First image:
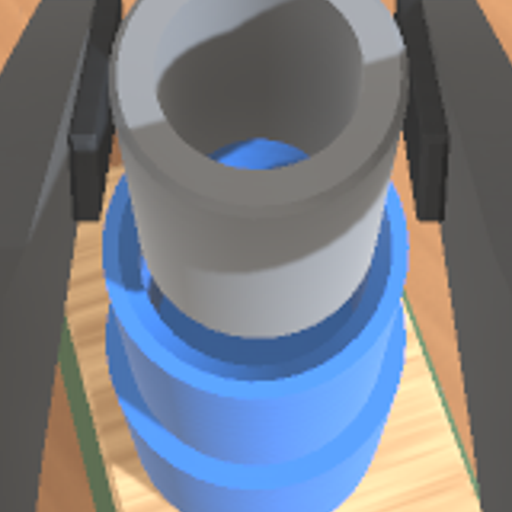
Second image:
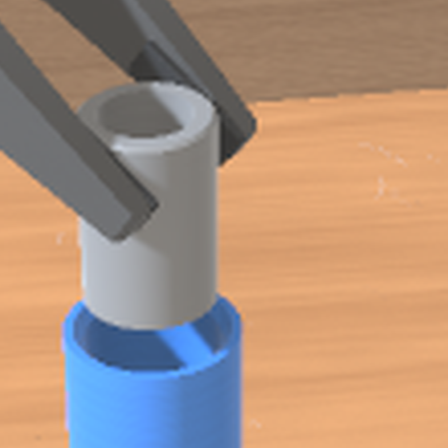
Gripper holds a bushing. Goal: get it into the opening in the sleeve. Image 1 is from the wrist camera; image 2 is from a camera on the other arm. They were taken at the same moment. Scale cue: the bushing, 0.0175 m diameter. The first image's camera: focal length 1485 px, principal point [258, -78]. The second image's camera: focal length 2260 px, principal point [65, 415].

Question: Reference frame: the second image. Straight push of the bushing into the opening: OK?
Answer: Yes. It's lined up and straight, so push it straight in.
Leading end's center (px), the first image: [258, 217]
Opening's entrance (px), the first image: [255, 241]
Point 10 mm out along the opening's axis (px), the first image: [254, 196]
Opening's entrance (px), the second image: [152, 326]
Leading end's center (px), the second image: [150, 292]
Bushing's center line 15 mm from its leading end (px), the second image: [147, 191]
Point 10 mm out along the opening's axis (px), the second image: [150, 261]
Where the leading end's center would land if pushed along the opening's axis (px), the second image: [151, 327]
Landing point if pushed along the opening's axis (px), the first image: [258, 241]
